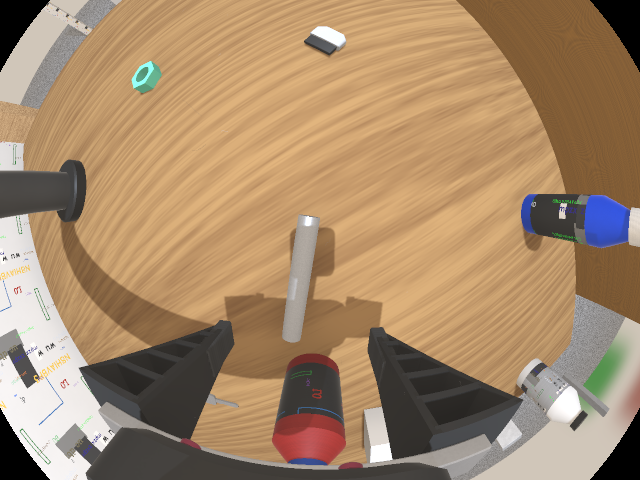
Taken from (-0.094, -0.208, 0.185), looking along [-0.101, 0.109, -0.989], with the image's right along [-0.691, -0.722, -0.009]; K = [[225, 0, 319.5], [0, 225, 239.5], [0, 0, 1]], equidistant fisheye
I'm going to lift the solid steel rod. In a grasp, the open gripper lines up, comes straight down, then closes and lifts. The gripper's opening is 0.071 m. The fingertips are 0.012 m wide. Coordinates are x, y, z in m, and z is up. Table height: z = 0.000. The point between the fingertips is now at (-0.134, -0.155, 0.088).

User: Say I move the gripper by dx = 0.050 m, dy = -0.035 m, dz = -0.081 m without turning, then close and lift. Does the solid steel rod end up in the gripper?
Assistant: Yes.

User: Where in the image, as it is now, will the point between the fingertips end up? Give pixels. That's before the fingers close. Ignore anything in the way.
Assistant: (295, 213)

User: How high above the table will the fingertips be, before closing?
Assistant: 0.006 m

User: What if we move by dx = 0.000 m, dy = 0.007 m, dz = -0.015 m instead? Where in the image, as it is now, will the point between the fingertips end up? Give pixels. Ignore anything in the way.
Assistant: (293, 331)

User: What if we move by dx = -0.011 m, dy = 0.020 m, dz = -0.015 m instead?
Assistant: (291, 354)
